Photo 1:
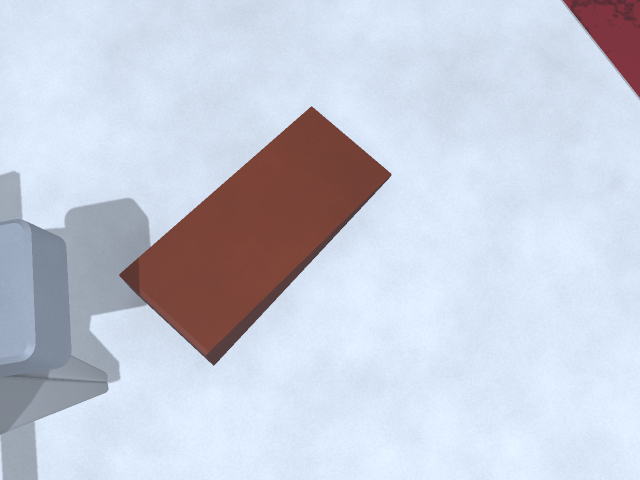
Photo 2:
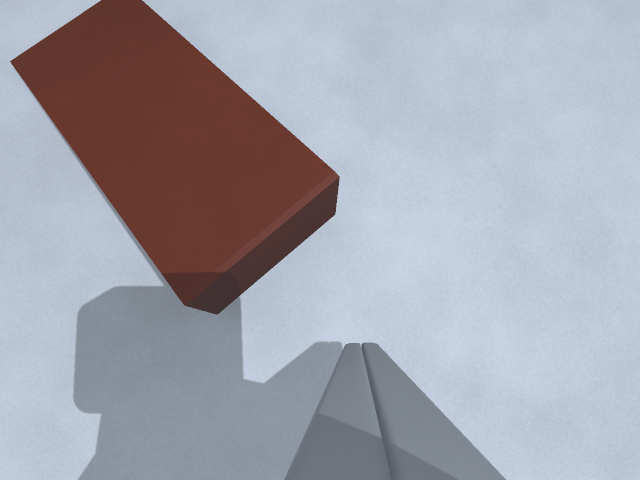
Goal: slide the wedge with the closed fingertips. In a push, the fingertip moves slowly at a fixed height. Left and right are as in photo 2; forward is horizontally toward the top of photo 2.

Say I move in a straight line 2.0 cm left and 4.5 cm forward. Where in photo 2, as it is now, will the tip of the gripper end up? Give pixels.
[282, 178]

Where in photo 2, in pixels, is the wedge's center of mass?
[187, 156]

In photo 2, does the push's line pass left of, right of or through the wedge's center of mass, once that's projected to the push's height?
Right of it

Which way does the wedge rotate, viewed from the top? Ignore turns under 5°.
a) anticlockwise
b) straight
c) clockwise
a
